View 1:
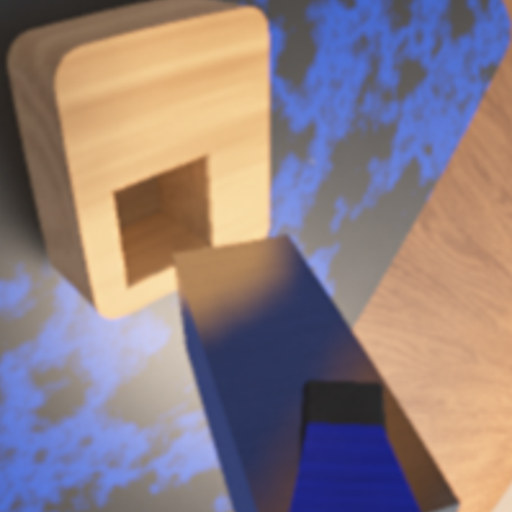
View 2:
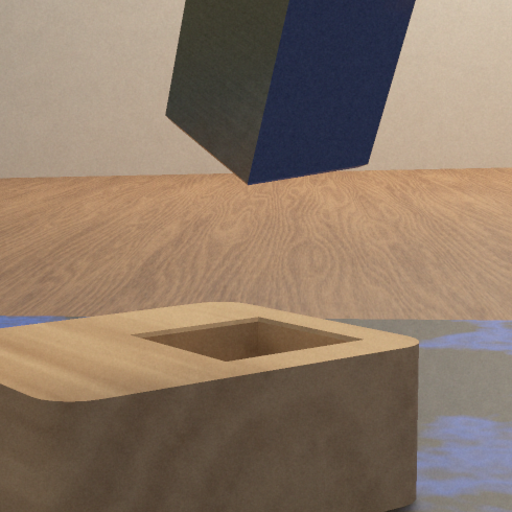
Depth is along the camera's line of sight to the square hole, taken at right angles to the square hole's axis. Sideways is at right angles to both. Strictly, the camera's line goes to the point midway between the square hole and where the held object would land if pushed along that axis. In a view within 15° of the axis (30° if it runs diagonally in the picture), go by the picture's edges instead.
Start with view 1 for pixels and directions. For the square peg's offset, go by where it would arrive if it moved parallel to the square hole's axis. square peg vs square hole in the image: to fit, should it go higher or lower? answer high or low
high
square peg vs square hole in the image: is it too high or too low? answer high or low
low
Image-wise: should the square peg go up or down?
Up
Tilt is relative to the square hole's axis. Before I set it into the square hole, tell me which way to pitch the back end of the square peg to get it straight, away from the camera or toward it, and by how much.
Away from the camera by 21°
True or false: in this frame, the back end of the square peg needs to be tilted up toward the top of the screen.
True
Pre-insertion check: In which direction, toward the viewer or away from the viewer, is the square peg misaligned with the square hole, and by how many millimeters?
Toward the viewer, 3.8 mm
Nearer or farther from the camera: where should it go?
farther
